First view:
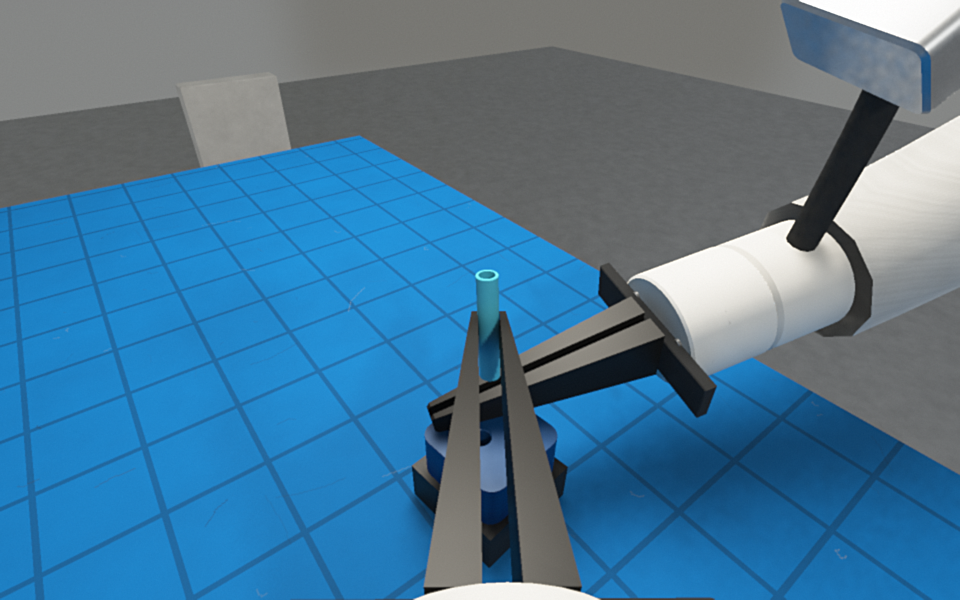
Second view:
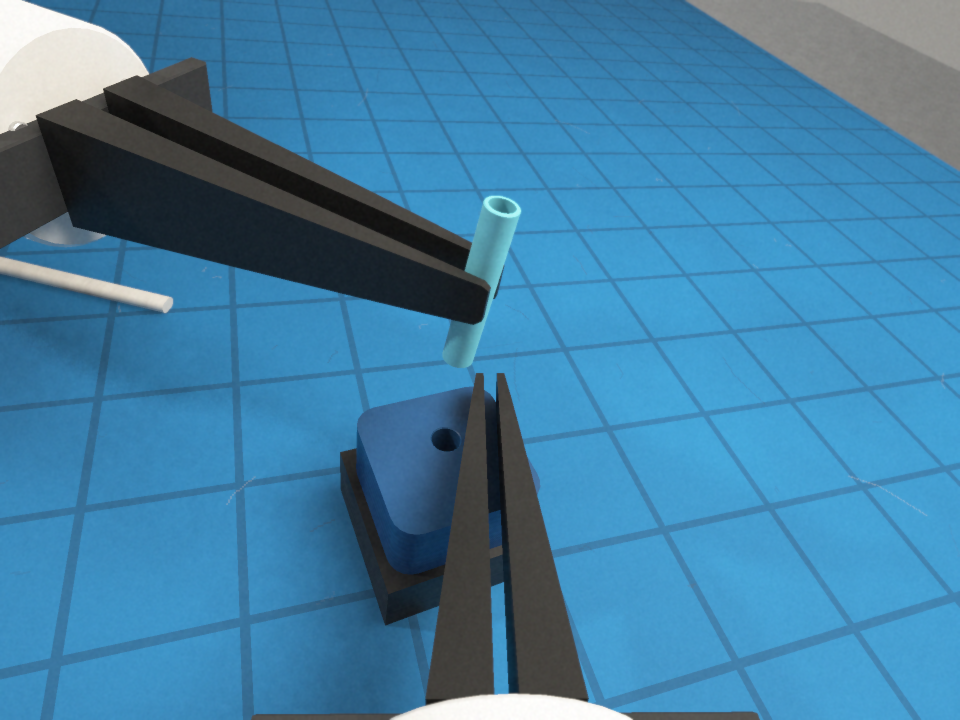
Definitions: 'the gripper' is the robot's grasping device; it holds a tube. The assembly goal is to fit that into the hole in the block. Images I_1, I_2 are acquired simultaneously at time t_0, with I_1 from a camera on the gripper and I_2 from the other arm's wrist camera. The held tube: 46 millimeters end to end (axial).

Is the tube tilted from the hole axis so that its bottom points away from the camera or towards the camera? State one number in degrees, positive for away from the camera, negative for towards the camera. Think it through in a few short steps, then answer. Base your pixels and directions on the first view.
If it were straight, the tube would be seen about 47° from end-on
It's seen about 51° from end-on
Its top leans 51 - 47 = 4° away from the camera, so its bottom points towards the camera
Final answer: -4

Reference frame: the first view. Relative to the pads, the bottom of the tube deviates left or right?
right

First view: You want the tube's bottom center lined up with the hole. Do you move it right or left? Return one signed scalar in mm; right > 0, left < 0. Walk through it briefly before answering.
Bottom at (489, 374), hole at (481, 437)
Gap along the axis ≈ 38.9 mm
Pushed straight in, it lands at (487, 437)
Its miss has a component of 6.6 px right
Scale that way ≈ 2.21 px/mm
Offset = 6.6 / 2.21 = 3.0 mm
Final answer: -3.0

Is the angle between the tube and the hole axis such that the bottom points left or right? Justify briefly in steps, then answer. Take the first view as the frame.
Bottom at (489, 374)
30 mm back along its center line: (488, 312)
If it were straight, that would be at (491, 316)
The difference has a component of 3.7 px left
At about 2.64 px/mm, that's 3.7 / 2.64 = 1.4 mm
Its top leans asin(1.4 / 30) = 3° that way, so its bottom points right
Final answer: right

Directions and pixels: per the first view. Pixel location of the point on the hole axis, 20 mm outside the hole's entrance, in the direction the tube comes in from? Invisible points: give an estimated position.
(481, 406)

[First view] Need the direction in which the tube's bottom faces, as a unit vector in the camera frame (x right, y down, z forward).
[0.03, 0.86, 0.51]

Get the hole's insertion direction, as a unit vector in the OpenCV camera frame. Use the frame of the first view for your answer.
[-0.01, 0.82, 0.58]

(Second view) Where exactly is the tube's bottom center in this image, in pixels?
(457, 356)

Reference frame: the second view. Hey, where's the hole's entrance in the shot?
(446, 439)

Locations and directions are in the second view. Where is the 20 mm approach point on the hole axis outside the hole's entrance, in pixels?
(453, 396)

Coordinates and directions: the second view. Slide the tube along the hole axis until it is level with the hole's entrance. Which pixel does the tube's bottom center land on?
(442, 445)

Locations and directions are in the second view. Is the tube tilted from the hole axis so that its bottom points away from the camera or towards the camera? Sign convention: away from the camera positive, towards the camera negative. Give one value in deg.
-1

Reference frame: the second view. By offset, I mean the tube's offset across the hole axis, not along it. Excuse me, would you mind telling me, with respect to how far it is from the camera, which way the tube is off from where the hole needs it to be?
Too near the camera

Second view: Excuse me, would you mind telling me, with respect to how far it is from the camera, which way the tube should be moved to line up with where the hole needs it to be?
Farther from the camera
